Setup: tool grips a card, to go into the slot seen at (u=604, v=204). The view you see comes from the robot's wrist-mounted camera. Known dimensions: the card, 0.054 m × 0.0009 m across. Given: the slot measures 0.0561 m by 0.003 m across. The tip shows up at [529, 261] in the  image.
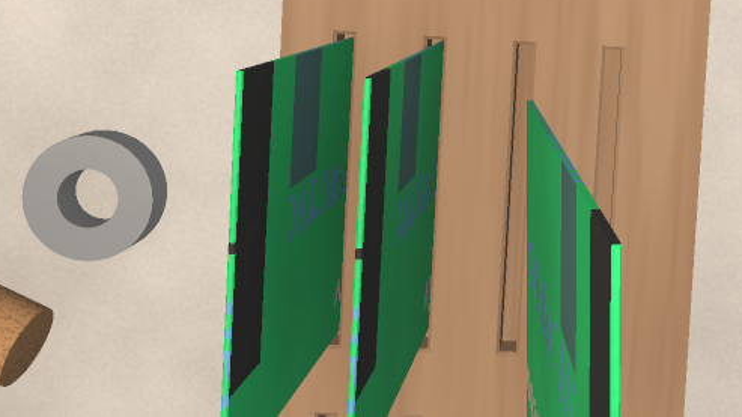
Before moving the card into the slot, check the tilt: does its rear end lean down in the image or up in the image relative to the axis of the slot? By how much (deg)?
0.3° down
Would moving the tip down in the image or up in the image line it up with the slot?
up
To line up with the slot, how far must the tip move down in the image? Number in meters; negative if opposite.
-0.0060
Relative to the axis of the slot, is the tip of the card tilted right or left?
left
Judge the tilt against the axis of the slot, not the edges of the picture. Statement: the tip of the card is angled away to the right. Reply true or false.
false
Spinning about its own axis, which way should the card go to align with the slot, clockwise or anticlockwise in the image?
It should go clockwise.
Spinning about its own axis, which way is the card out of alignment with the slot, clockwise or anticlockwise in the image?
It's out anticlockwise.
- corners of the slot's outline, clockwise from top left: [605, 49], [621, 50], [602, 356], [586, 356]
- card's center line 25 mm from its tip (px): [543, 313]
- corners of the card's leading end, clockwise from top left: [526, 108], [532, 107], [531, 411], [526, 412]
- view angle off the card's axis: 17.4°
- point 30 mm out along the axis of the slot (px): [604, 251]
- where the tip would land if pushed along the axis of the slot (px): [534, 237]
